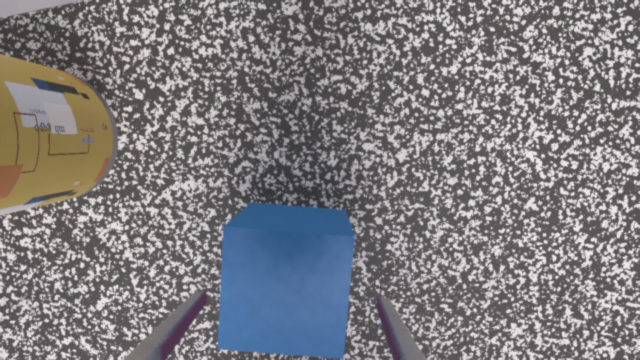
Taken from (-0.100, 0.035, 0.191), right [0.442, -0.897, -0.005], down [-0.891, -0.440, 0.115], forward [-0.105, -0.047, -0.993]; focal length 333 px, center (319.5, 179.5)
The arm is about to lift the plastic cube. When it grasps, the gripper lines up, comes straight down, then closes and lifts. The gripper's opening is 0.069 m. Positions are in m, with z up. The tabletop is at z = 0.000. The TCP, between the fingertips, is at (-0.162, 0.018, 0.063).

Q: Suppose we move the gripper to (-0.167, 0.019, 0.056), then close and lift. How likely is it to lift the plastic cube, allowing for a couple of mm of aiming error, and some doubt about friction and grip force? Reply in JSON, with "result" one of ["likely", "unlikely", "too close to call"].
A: {"result": "too close to call"}

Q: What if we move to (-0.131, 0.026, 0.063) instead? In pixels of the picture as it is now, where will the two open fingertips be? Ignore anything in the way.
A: (219, 220) and (393, 225)

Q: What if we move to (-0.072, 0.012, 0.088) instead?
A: (317, 87) and (545, 94)

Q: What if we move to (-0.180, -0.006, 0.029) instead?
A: (256, 316) and (390, 320)

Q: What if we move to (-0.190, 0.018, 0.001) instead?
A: (223, 287) and (338, 291)
